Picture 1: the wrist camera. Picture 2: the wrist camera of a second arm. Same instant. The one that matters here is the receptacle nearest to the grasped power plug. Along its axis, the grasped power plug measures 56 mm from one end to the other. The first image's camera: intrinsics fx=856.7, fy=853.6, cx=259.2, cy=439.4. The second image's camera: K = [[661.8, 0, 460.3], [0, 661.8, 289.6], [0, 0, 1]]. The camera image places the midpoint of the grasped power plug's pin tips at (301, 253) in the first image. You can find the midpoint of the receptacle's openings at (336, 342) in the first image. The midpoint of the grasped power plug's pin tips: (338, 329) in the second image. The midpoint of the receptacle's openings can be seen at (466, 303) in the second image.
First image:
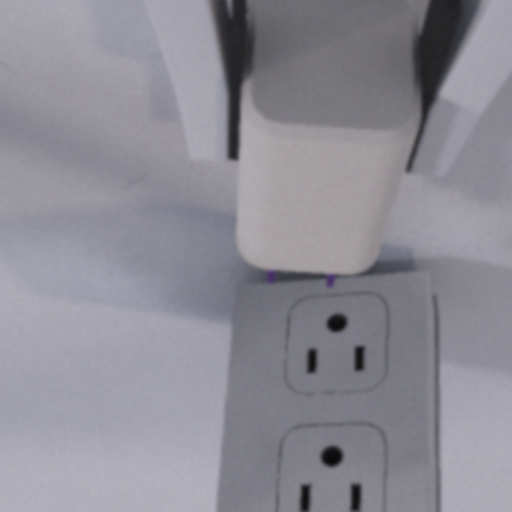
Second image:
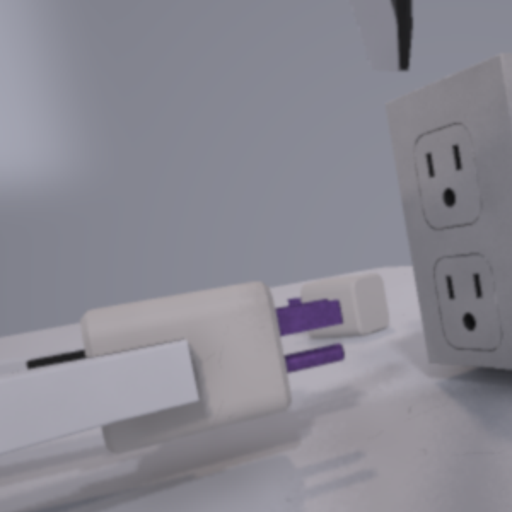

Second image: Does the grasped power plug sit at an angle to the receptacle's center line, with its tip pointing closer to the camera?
yes
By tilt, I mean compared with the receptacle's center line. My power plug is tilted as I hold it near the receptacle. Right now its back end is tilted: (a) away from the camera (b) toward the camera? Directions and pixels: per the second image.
a
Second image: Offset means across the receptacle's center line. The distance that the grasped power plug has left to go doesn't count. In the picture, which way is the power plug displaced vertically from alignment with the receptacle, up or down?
Up
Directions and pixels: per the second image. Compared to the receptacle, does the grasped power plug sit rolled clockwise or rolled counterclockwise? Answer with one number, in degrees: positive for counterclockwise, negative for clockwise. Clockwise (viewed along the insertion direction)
1
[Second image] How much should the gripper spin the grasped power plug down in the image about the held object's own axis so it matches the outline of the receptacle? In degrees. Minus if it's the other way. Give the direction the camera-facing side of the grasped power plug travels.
1
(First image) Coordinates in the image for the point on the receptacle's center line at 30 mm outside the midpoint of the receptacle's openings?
(314, 282)
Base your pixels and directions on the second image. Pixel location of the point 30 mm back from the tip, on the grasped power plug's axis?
(219, 354)
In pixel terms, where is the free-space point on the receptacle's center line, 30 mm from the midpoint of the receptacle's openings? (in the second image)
(387, 324)
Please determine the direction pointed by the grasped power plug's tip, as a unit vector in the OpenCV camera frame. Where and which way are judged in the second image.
[0.90, -0.18, 0.40]
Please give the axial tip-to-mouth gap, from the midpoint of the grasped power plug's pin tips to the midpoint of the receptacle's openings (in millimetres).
45.4 mm
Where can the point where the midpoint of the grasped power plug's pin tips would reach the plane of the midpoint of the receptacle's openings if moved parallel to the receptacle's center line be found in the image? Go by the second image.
(465, 296)
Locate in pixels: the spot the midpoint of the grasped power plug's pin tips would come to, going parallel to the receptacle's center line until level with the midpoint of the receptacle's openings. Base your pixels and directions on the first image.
(336, 348)
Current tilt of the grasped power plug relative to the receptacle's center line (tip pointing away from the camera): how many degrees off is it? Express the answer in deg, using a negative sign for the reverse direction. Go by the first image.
6
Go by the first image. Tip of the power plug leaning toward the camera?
No
